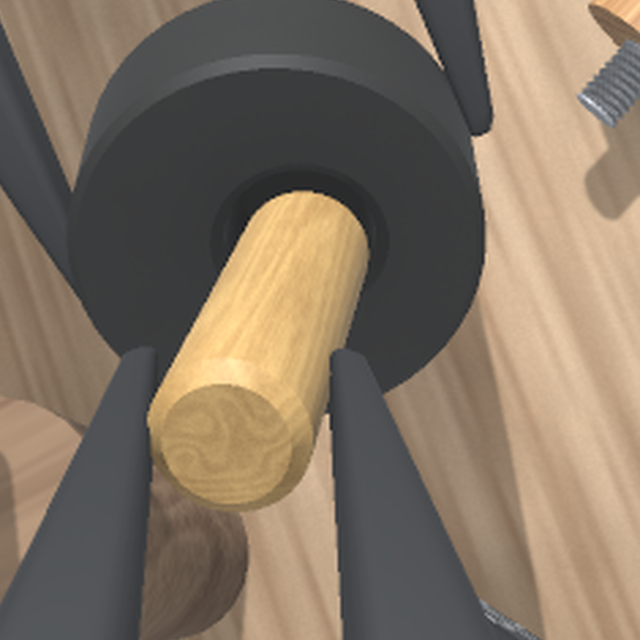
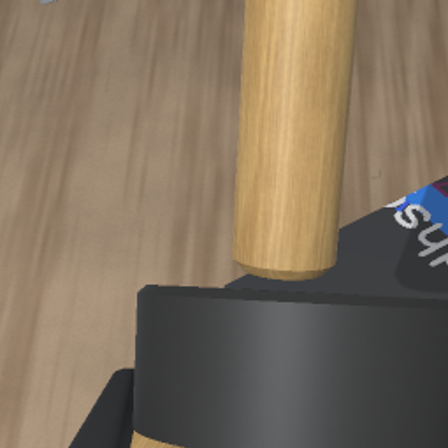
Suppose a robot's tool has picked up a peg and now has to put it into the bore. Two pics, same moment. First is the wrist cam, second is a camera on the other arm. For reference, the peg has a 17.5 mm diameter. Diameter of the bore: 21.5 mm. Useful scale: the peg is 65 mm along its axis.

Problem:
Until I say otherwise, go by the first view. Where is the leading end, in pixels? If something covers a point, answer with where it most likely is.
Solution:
(306, 249)
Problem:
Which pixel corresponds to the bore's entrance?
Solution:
(299, 244)
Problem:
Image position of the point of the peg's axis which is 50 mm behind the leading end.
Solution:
(248, 388)
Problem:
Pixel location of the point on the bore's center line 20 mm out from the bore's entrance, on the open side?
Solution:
(298, 321)
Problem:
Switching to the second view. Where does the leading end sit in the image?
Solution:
(282, 270)
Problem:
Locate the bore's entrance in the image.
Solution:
(290, 291)
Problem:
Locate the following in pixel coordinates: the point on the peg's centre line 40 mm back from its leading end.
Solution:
(301, 15)
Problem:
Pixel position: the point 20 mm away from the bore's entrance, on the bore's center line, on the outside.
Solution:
(296, 170)
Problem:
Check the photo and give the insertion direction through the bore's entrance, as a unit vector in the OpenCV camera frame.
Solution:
[-0.05, 0.99, 0.13]
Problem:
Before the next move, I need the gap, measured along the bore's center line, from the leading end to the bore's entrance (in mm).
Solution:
3.5 mm
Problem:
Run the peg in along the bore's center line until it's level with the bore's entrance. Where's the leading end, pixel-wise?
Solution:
(281, 291)
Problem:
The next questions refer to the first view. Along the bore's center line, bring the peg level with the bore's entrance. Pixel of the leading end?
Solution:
(306, 236)
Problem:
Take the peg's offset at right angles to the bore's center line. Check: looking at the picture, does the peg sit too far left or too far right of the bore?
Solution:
Too far right
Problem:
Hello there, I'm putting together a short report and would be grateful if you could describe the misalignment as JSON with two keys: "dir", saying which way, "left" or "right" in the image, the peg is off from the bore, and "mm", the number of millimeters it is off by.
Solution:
{"dir": "right", "mm": 1.0}
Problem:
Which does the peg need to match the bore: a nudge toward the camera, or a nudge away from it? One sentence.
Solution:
It needs a nudge away from the camera.
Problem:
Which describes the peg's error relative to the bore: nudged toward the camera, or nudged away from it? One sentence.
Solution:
It's nudged toward the camera.
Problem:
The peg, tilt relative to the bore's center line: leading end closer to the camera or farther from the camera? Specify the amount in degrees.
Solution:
Farther, 12 deg
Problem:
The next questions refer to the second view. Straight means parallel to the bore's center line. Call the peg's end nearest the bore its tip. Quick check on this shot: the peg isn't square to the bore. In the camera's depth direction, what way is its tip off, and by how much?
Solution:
Away from the camera, 14°
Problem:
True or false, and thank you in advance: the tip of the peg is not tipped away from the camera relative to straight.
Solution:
False
